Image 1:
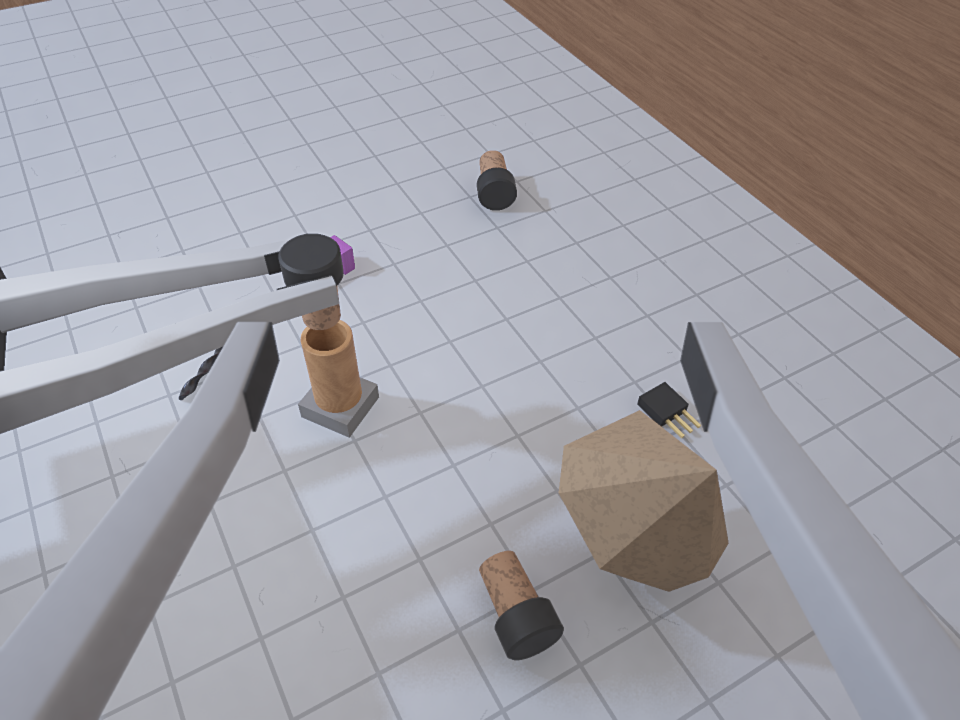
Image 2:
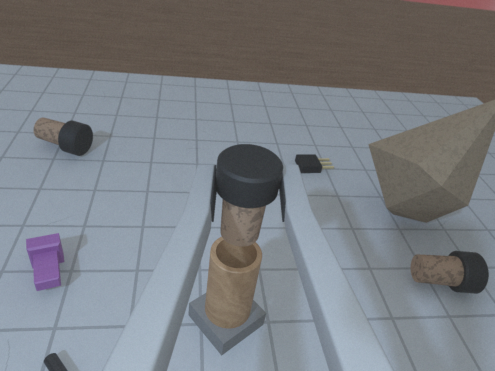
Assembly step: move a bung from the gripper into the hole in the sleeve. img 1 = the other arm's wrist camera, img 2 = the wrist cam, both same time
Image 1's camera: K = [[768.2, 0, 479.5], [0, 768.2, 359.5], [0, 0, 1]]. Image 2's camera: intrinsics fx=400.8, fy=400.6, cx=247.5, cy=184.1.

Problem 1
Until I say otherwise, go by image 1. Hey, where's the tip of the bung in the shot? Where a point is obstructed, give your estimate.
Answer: [321, 316]
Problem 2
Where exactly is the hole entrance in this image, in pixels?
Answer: [326, 335]
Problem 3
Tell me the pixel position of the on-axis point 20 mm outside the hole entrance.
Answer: [319, 301]
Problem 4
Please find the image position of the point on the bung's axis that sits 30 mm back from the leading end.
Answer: [310, 260]
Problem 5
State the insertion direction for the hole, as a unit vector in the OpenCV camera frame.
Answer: [-0.01, 0.66, 0.75]
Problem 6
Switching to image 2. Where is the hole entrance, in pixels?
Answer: [236, 252]
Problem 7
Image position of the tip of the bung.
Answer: [239, 232]
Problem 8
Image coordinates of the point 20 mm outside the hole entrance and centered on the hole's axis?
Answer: [242, 216]
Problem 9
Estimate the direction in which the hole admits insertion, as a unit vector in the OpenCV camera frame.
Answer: [-0.12, 0.78, 0.61]
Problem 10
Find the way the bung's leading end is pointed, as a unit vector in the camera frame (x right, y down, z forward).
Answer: [-0.12, 0.79, 0.61]
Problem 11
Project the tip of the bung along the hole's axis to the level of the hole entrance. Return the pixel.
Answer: [236, 252]
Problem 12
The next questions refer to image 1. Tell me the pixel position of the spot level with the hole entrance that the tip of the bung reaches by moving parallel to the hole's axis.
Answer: [325, 336]
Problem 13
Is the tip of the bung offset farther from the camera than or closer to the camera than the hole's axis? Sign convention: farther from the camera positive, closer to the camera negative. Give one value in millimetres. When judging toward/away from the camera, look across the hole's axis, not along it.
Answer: 0
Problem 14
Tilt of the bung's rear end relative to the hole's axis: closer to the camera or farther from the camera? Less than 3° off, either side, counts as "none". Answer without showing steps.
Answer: none
